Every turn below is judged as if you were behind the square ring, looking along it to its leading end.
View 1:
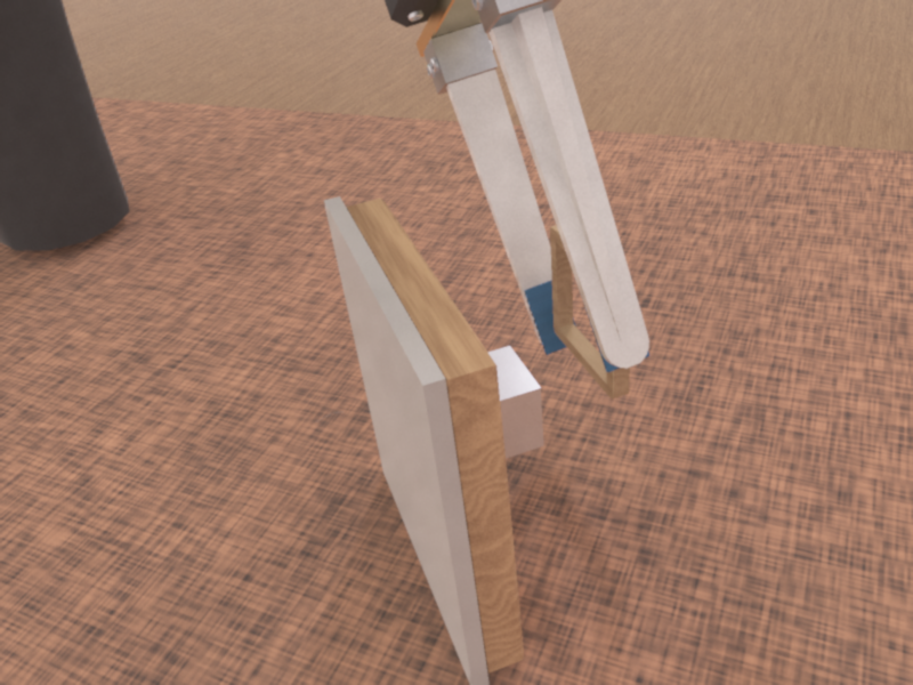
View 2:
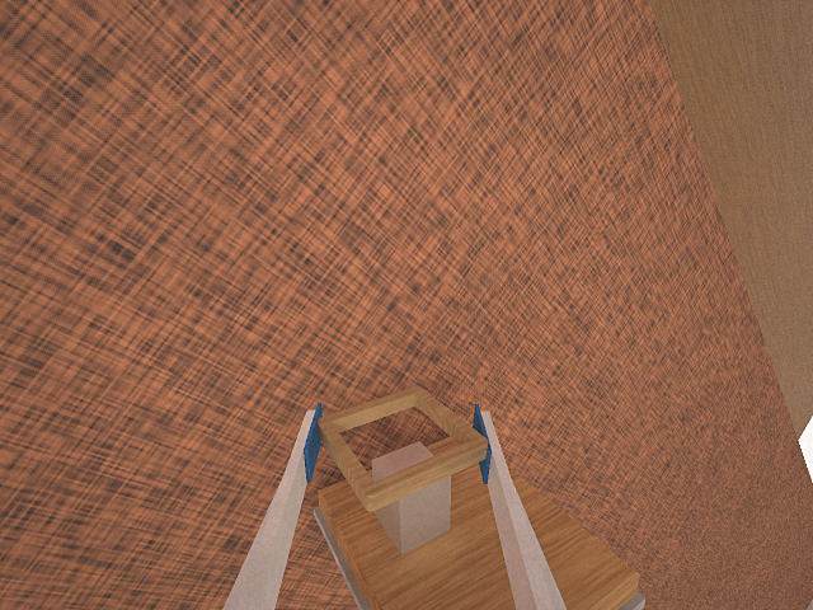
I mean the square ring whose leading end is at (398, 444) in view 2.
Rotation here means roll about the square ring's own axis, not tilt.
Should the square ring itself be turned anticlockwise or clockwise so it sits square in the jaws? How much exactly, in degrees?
Clockwise, 29.6 deg

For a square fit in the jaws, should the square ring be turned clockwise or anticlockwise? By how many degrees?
Clockwise, 29.6 deg
